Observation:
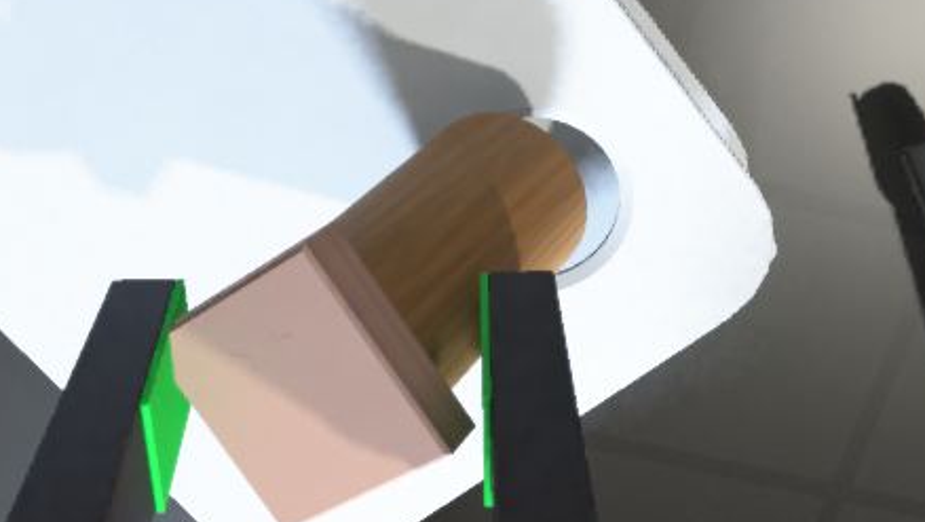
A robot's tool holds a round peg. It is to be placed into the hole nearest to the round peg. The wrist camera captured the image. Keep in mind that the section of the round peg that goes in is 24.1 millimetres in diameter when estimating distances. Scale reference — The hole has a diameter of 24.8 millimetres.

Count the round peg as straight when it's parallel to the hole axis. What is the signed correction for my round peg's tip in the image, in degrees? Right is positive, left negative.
-25°

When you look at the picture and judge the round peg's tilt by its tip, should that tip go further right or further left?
The tip should go further left.

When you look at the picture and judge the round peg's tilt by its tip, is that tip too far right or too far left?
The tip is too far right.

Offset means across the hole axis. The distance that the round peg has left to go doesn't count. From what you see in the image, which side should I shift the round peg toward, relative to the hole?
The right

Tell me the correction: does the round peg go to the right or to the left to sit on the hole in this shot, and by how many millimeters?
To the right, 3.0 millimeters

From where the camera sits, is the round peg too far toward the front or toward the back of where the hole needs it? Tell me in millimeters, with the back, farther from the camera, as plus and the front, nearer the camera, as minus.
-5.3 mm

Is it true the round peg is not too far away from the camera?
Yes
